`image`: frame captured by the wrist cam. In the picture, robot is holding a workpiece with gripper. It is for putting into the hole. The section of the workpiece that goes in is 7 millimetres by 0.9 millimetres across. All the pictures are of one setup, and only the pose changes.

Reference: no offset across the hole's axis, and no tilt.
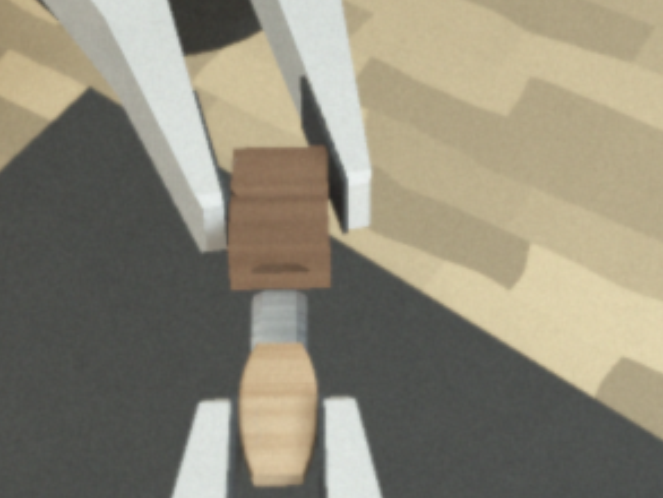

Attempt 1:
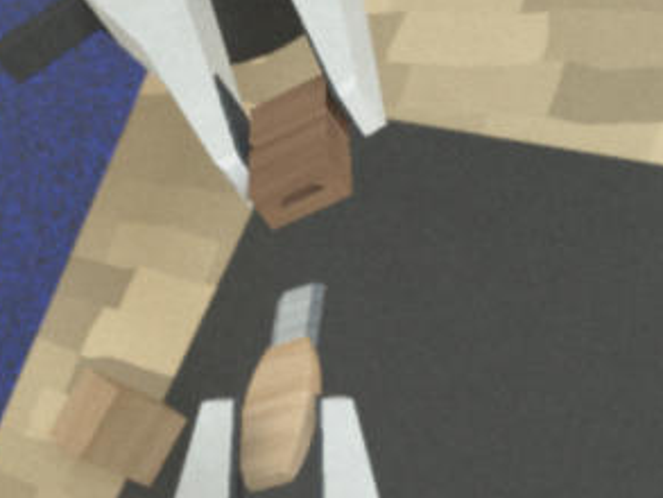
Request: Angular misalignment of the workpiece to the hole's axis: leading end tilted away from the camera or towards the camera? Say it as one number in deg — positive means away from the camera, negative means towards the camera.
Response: -2
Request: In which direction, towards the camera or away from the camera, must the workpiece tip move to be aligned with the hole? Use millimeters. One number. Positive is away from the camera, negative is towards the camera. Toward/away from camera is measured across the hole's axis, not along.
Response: 2.5
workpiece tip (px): (300, 290)
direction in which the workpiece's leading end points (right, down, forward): [0.10, -0.74, 0.66]
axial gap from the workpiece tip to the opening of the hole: 23.2 mm
